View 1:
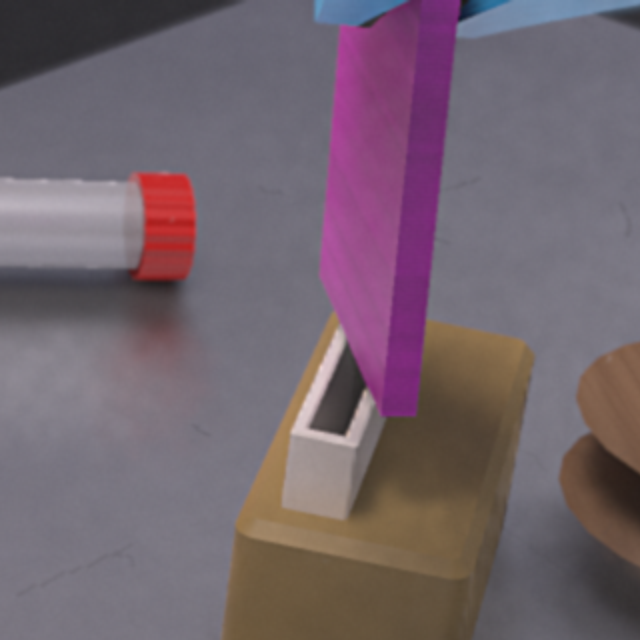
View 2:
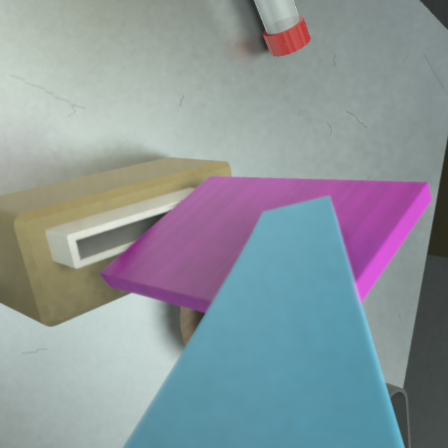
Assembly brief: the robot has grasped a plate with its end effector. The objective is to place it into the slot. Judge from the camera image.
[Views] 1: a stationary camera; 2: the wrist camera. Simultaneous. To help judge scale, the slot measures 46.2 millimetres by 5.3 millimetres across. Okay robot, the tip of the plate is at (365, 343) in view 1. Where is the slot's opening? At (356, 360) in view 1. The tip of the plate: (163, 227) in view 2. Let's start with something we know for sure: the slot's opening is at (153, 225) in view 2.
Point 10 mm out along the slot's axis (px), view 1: (366, 298)
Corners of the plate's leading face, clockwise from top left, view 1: (319, 276), (351, 276), (415, 416), (380, 417)
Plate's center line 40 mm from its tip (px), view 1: (390, 78)
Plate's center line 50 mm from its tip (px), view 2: (294, 244)
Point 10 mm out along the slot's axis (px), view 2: (175, 230)
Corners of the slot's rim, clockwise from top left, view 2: (76, 240), (211, 197), (214, 213), (81, 260)
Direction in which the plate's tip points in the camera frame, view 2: [-0.78, -0.12, 0.61]
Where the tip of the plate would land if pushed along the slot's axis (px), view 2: (158, 226)
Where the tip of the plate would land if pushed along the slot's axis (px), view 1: (363, 357)
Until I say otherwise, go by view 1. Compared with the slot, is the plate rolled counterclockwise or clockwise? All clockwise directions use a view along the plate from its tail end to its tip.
Counterclockwise
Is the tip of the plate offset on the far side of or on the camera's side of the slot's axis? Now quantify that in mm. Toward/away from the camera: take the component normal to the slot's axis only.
Far side, 2 mm
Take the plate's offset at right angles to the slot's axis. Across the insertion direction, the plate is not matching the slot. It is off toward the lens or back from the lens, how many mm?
Back from the lens, 2 mm.
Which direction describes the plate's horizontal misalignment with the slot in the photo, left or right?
Right
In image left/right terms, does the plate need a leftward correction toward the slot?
Yes
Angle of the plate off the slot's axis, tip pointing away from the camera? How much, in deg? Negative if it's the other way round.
0
